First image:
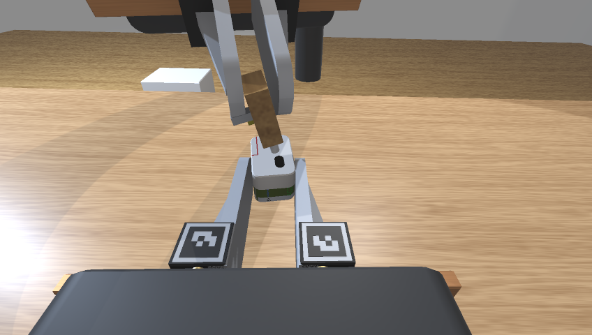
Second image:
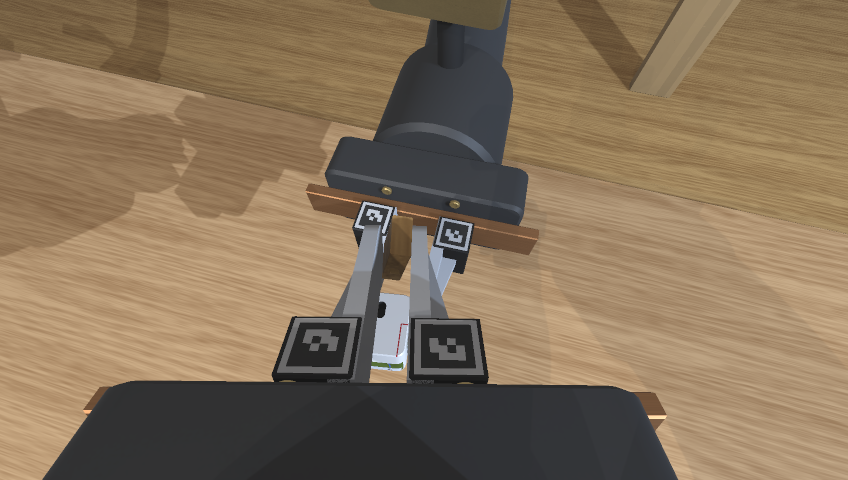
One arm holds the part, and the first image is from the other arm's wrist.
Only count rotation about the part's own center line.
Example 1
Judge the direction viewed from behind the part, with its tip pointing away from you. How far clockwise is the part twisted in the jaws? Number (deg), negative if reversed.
+1
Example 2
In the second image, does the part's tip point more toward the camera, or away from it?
Away
